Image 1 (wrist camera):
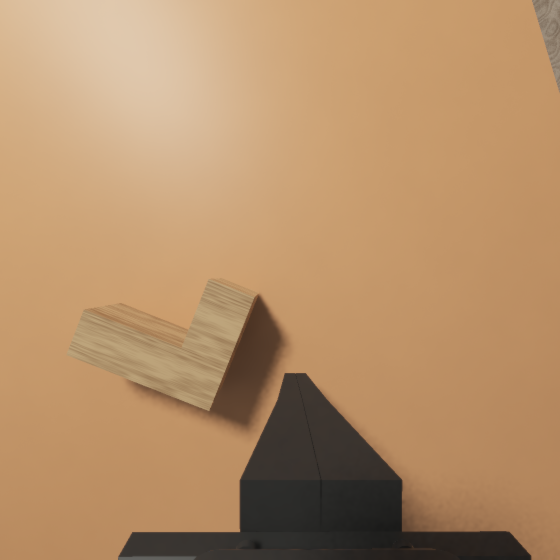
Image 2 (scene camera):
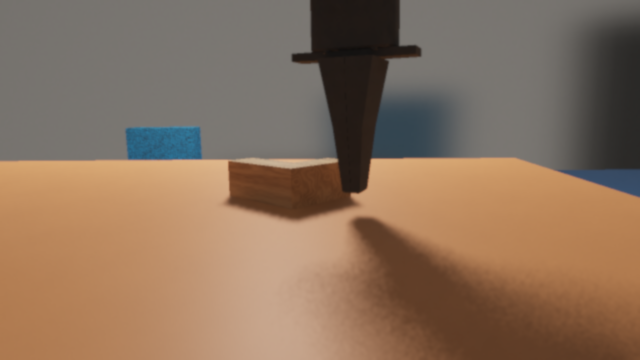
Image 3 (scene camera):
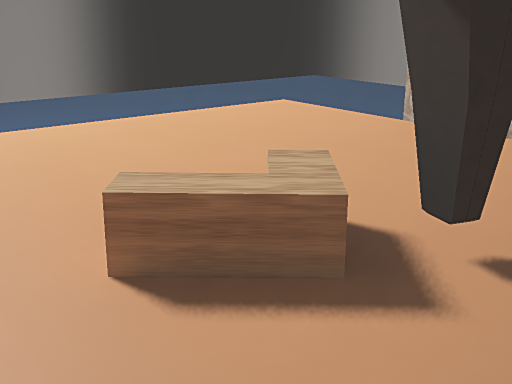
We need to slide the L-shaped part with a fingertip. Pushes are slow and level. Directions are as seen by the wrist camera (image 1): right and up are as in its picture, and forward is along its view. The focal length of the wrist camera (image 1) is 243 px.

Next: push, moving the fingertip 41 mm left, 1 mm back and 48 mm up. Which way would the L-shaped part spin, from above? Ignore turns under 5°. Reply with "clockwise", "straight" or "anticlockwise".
anticlockwise

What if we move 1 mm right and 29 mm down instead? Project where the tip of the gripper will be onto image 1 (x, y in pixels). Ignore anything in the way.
(295, 433)

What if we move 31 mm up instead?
(295, 337)
